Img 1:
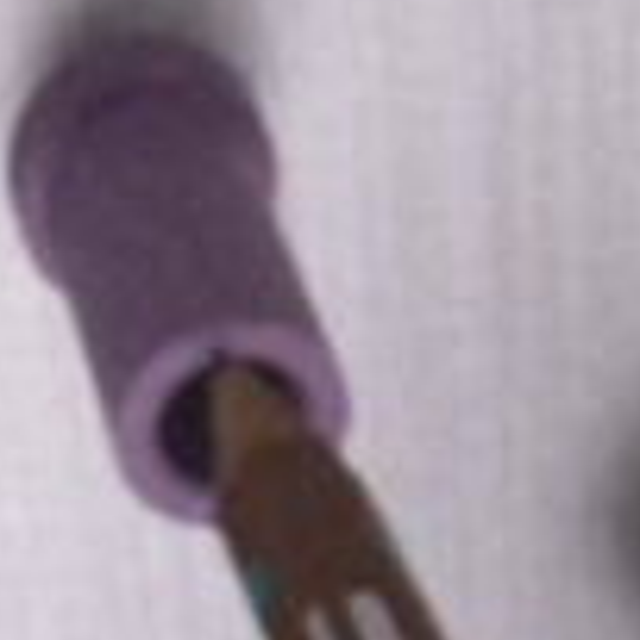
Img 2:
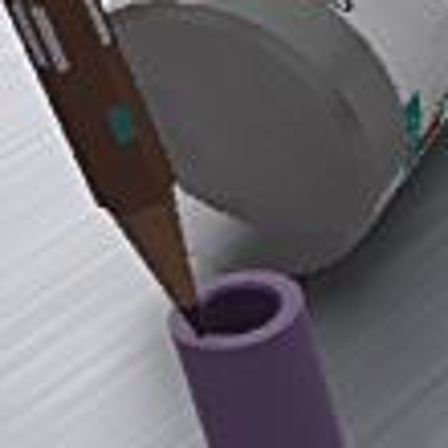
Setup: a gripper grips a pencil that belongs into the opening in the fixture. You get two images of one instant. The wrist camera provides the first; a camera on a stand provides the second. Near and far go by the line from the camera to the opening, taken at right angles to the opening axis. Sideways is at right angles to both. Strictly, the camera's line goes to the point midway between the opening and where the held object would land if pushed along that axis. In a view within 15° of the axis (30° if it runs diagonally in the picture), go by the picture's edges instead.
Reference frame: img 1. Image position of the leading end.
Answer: x=217, y=352
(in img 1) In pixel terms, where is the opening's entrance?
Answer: x=231, y=426
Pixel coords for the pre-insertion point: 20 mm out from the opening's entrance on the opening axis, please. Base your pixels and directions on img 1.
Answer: x=284, y=573
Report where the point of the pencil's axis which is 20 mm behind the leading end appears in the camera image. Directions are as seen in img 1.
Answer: x=273, y=470
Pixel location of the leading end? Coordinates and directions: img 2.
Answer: x=201, y=335
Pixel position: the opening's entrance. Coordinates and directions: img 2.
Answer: x=235, y=308
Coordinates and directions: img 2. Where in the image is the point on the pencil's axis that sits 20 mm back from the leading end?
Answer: x=148, y=217
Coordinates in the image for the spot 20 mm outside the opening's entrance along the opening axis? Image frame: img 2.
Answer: x=198, y=184
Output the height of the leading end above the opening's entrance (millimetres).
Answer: 0
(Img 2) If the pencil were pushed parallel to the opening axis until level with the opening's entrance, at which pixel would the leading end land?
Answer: x=201, y=336
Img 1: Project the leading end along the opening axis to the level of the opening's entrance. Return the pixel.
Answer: x=216, y=351
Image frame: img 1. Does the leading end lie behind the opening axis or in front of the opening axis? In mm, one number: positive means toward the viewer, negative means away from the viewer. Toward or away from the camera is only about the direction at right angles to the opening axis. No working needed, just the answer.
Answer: 7
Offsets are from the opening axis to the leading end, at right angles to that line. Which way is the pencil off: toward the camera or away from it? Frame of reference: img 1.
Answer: Toward the camera, 7 mm.
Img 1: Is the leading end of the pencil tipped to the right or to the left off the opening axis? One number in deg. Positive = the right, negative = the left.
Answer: -2
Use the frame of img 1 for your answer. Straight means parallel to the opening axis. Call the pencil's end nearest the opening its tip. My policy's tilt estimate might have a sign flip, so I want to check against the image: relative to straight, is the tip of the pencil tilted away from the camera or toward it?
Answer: The tip is tilted away from the camera.
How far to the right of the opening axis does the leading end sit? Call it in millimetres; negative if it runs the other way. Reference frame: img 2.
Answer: -5
